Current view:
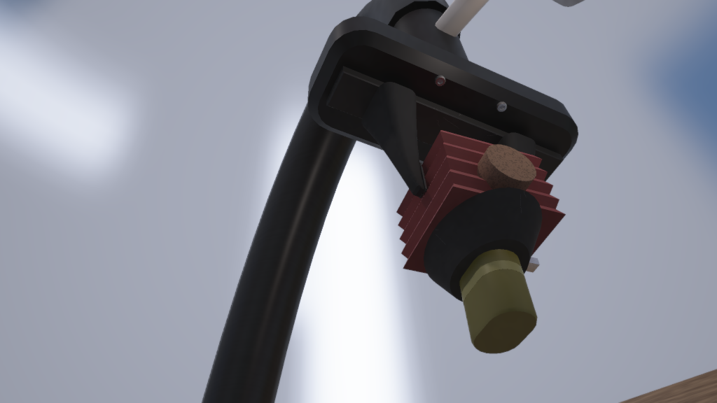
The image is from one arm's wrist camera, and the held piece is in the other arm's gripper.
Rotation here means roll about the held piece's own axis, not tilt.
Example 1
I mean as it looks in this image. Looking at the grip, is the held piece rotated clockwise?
No
